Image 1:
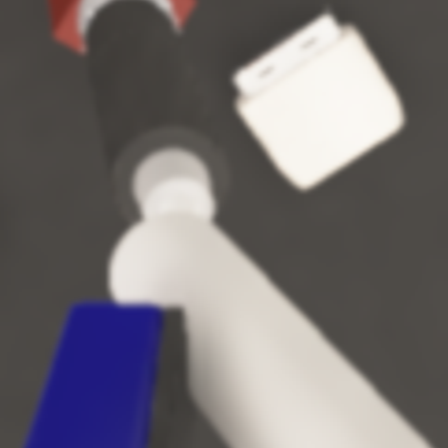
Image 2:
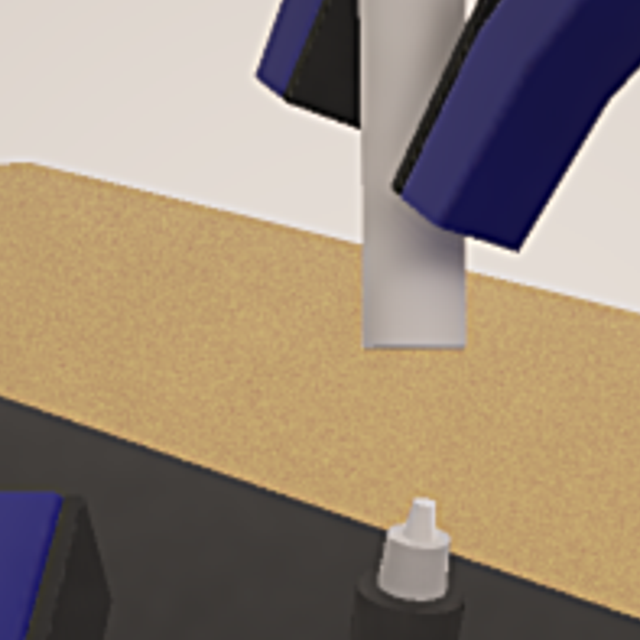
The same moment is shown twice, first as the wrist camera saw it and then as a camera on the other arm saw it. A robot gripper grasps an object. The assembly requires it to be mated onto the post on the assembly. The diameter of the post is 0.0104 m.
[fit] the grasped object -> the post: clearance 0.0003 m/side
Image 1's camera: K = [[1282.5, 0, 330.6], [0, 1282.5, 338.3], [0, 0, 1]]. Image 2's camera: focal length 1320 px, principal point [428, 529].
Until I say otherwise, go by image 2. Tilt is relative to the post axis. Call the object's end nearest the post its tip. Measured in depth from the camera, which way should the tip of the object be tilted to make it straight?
Away from the camera
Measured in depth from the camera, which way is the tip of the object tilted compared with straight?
Toward the camera
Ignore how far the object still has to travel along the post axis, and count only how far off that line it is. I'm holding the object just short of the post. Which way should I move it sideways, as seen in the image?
Right.
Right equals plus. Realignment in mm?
5 mm
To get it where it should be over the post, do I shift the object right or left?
right
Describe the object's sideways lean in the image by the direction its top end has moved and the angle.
Left, 9°
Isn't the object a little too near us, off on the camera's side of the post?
Yes
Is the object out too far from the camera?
No
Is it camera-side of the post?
Yes.
